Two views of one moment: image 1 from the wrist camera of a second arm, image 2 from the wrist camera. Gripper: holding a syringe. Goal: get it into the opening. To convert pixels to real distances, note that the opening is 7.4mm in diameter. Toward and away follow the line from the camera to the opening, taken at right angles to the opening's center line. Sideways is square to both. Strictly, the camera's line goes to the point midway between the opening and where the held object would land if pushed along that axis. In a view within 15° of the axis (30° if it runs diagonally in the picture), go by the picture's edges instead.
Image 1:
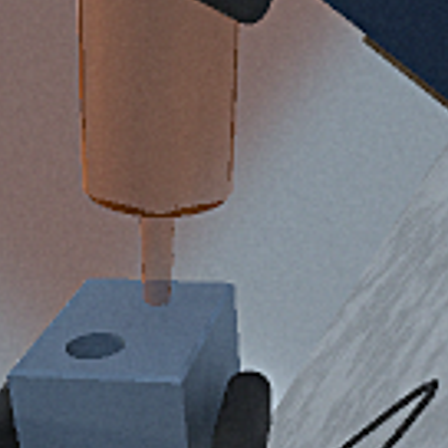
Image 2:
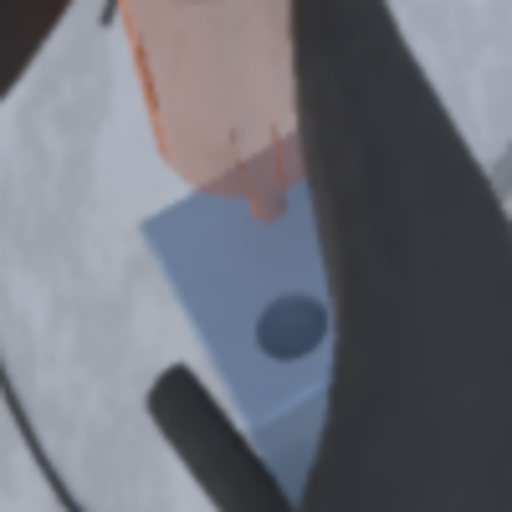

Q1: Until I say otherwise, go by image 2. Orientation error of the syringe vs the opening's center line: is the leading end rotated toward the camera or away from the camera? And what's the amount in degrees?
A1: Away, 4 degrees
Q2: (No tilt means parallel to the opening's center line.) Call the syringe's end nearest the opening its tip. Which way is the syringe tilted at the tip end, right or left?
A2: Left
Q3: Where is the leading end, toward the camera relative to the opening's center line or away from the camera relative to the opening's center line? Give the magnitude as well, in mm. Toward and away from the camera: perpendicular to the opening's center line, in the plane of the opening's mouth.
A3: Away, 13.7 mm
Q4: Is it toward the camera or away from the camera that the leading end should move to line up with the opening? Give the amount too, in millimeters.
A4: Toward, 13.7 mm
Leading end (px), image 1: [156, 298]
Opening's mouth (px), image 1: [95, 345]
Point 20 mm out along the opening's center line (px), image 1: [76, 193]
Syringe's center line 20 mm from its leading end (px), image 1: [158, 162]
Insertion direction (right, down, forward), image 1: [0.02, 0.90, 0.43]
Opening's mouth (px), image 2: [292, 325]
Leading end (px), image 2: [269, 207]
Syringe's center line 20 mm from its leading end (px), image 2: [246, 96]
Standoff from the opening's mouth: 0.4 mm
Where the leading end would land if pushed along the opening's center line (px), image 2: [270, 209]
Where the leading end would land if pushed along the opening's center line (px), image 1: [156, 301]
